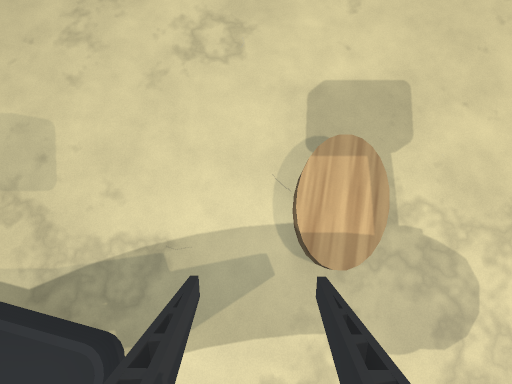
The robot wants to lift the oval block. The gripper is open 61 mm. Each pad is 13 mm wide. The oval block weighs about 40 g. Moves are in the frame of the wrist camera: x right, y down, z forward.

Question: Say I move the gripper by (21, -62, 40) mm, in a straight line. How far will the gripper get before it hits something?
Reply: About 39 mm

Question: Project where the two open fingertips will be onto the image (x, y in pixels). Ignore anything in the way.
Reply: (243, 173) and (333, 173)
